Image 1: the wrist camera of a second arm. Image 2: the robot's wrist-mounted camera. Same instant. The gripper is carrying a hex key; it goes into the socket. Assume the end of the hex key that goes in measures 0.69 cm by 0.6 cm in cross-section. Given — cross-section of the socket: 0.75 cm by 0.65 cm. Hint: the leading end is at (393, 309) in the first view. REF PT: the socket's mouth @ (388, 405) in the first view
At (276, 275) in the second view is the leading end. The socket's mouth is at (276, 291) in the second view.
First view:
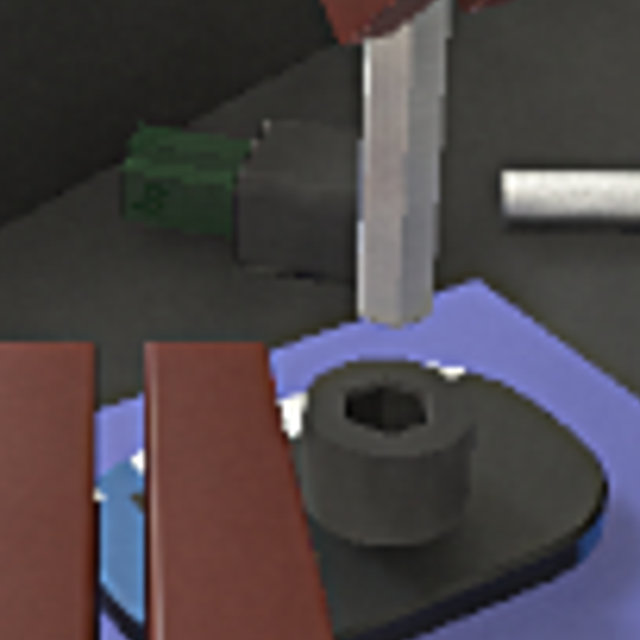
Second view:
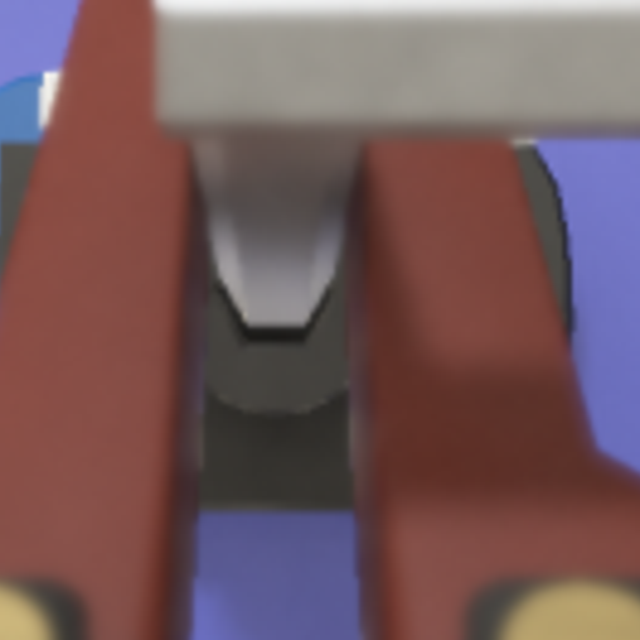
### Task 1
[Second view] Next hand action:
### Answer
It's lined up and straight, so push it straight in.
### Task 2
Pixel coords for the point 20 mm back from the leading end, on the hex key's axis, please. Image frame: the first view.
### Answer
(403, 97)
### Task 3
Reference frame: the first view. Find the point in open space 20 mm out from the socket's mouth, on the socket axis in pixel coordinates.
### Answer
(397, 202)
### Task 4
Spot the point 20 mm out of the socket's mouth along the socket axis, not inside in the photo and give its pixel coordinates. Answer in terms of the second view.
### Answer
(276, 254)
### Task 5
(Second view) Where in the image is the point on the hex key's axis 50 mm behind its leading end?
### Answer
(276, 133)
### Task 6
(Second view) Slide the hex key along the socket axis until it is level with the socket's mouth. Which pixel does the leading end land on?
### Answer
(276, 292)
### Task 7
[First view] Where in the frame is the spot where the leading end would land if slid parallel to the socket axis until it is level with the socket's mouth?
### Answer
(388, 405)
